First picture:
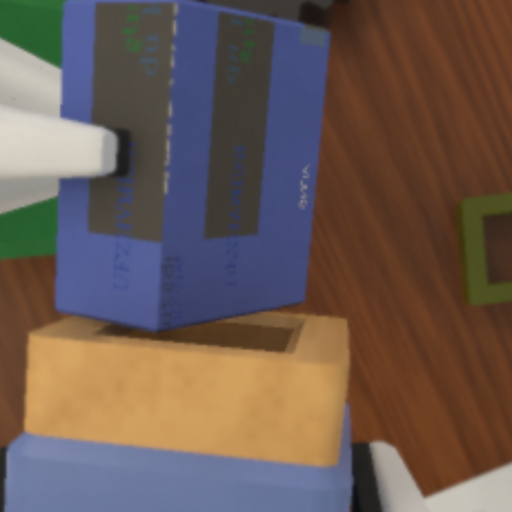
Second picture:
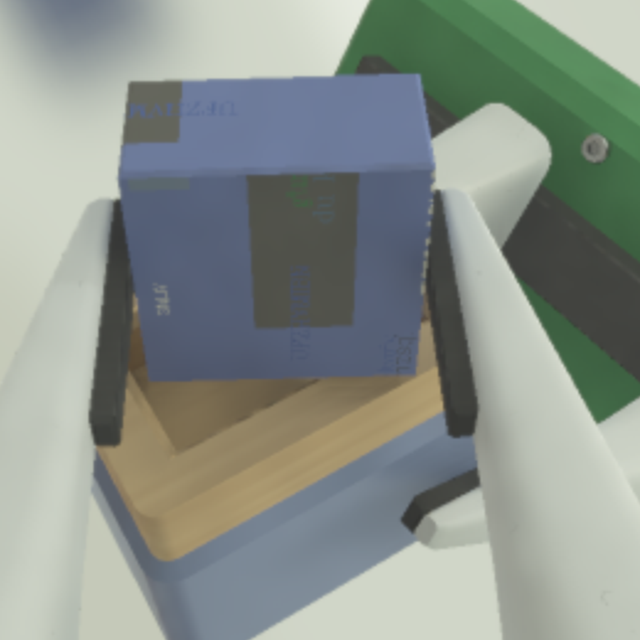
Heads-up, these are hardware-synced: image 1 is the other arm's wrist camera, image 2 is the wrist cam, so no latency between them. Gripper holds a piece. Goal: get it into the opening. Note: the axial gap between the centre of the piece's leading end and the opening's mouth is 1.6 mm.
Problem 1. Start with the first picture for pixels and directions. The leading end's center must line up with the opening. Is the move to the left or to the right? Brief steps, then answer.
Leading end at (187, 308), opening at (212, 325)
Gap along the axis ≈ 1.6 mm
Pushed straight in, it lands at (186, 323)
Its miss has a component of 26.3 px to the left
Scale that way ≈ 9.18 px/mm
Offset = 26.3 / 9.18 = 2.9 mm
So: right

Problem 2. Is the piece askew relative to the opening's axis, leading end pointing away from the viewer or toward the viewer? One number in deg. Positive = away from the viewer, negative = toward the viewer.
4

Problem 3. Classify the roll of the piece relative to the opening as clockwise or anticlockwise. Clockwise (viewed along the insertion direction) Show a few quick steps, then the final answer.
Across its leading end, its midline runs from (143, 300) to (234, 317)
Matched to the opening, that would run from (131, 303) to (243, 313)
So it's rolled about 28° clockwise
So: clockwise
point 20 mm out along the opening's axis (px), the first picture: (228, 134)
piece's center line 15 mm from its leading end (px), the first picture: (196, 166)
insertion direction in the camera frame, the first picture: [-0.08, 0.97, 0.23]
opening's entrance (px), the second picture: (267, 322)
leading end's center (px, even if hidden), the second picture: (281, 330)
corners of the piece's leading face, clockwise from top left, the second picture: (160, 290), (399, 284), (410, 374), (154, 381)
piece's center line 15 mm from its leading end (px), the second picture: (278, 234)
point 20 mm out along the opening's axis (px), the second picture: (248, 197)
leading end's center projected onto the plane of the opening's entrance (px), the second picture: (282, 339)
